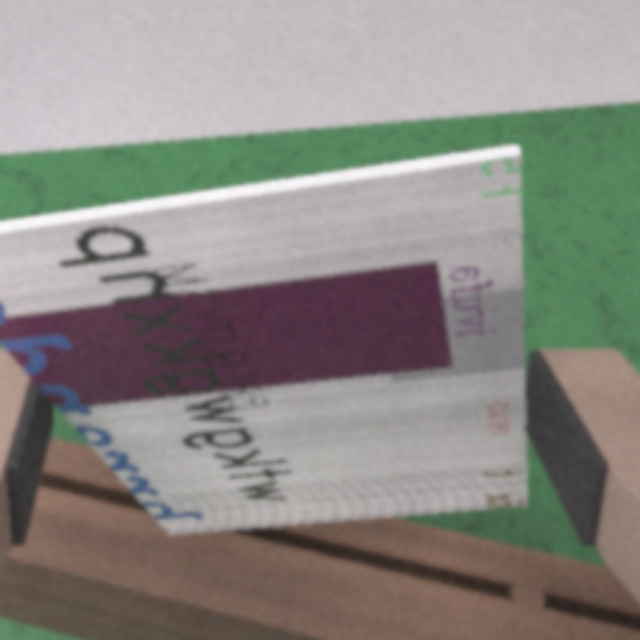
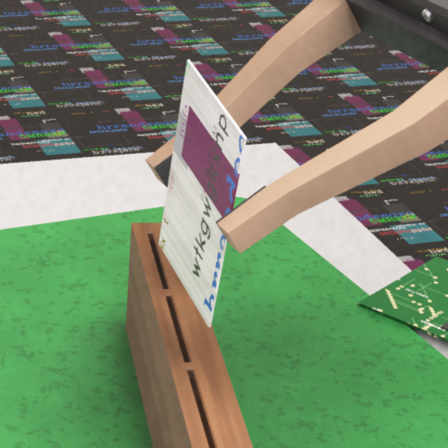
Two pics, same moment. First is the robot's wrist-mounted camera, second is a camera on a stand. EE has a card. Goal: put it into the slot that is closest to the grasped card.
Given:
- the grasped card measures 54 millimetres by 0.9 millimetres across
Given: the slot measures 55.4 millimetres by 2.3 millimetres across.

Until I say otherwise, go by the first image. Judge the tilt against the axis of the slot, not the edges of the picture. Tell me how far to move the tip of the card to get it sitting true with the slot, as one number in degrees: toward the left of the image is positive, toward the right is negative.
11.1°
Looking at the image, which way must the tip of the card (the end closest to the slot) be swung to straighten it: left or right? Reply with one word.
left
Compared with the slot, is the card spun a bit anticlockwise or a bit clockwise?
anticlockwise
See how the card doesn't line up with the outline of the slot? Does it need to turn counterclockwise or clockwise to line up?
clockwise
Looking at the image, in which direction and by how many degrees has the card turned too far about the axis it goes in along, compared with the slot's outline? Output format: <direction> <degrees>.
counterclockwise 14.4
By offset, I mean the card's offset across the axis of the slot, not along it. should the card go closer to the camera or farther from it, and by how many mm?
farther from the camera, 1.2 mm
